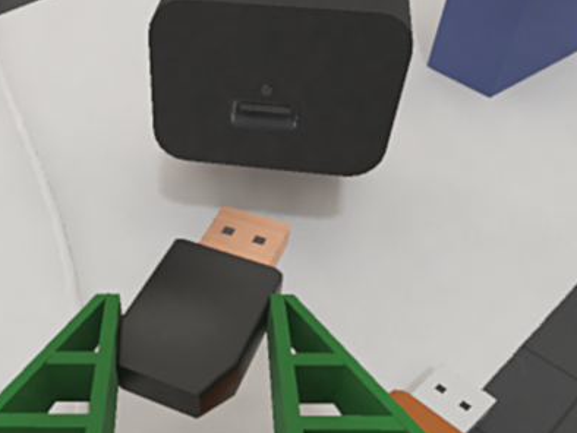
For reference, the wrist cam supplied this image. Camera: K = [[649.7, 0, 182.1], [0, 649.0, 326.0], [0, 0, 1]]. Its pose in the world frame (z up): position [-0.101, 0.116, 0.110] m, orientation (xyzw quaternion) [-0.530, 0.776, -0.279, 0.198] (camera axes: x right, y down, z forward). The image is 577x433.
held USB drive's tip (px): (255, 223)
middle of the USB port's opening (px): (264, 114)
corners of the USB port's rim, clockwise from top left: (233, 100), (298, 106), (294, 128), (231, 123)
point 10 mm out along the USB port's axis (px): (258, 144)
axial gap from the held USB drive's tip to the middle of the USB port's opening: 30.0 mm
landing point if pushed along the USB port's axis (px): (272, 123)
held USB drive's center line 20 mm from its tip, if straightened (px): (241, 312)
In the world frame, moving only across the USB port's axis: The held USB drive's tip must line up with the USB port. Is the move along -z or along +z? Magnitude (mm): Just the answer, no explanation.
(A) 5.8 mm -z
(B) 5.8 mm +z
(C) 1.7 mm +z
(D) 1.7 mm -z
C
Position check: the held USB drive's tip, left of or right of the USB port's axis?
right
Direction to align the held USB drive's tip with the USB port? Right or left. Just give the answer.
left
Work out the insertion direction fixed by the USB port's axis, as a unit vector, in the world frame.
[0.85, -0.52, 0.00]
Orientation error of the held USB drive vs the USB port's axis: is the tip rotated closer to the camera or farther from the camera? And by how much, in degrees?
2° closer
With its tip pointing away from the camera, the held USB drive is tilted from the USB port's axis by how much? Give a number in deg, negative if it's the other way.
-2
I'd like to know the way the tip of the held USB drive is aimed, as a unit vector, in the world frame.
[0.69, -0.72, 0.02]
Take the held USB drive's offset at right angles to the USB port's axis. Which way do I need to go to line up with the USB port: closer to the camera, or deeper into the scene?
Closer to the camera.
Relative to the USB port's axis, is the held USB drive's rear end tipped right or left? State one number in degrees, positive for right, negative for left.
-15
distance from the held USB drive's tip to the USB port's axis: 2.5 mm
